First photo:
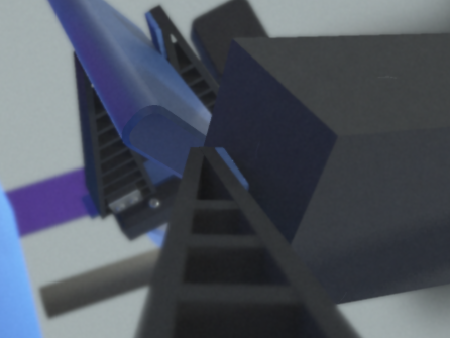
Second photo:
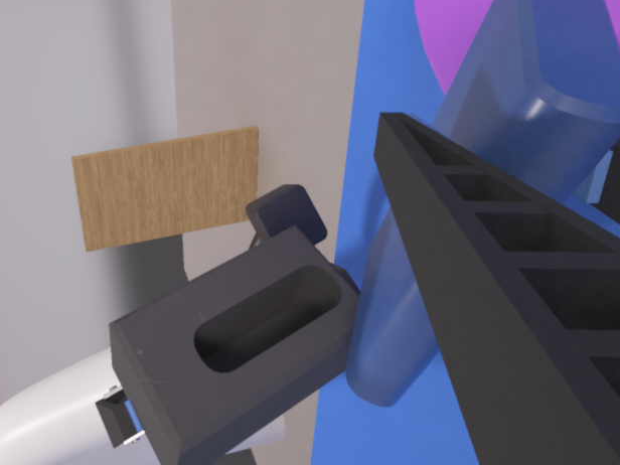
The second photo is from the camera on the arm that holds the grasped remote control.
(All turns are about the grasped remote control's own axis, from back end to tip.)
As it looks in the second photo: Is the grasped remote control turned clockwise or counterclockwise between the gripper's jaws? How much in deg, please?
clockwise, 25°

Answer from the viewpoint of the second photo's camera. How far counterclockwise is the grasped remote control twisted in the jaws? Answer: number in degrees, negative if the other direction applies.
-25

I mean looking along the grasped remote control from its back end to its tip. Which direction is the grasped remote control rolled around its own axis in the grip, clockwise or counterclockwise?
clockwise

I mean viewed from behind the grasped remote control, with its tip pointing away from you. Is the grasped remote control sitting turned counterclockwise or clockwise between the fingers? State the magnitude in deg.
clockwise, 25°
